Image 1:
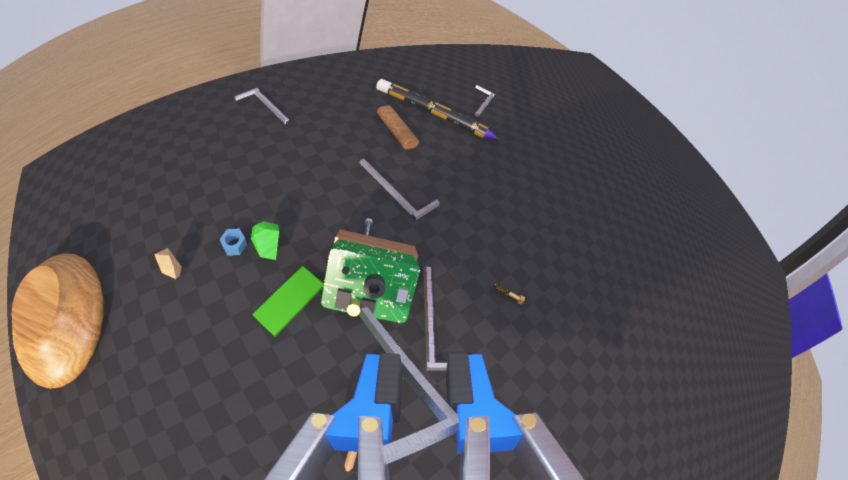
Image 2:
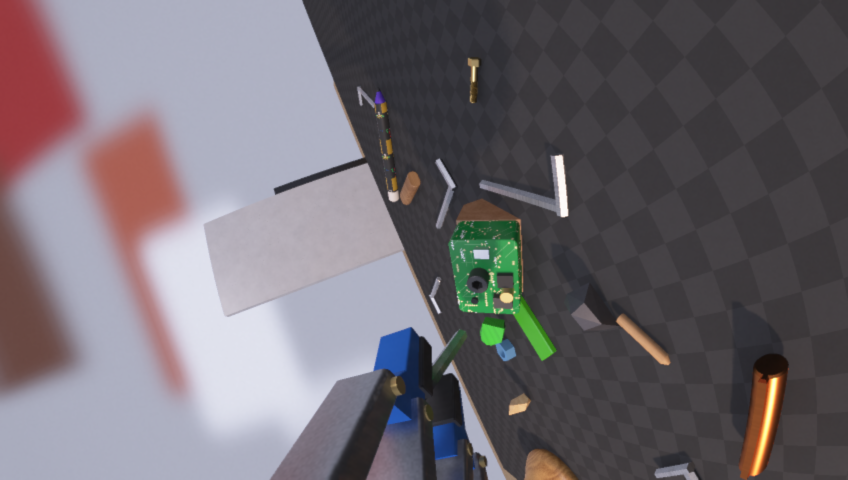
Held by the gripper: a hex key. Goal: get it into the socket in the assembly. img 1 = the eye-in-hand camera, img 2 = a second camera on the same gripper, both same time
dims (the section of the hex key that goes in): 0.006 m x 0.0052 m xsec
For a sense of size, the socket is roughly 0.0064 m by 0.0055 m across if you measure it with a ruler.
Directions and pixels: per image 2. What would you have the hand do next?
Swing the hex key's tail end 7° to the right and 24° away from the viewer, pivoting on its leading end. Roll it 15° clockwise, as seen from its tail end. Shift the hex key 4.7 mm toward the viewer. Then guide it straight in.
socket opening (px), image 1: [374, 289]
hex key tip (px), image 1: [364, 312]
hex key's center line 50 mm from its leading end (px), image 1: [420, 384]
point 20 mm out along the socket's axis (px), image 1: [373, 305]
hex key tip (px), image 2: [461, 334]
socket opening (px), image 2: [477, 285]
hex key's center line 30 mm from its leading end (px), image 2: [442, 361]
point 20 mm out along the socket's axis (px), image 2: [469, 310]
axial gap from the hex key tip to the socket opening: 32.7 mm
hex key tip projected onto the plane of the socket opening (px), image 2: [474, 291]
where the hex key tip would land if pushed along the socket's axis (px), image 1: [367, 284]
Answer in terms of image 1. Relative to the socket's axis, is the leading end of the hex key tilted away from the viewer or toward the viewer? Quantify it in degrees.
toward, 4°
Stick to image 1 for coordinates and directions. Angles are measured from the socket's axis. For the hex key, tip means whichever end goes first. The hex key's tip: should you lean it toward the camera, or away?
away
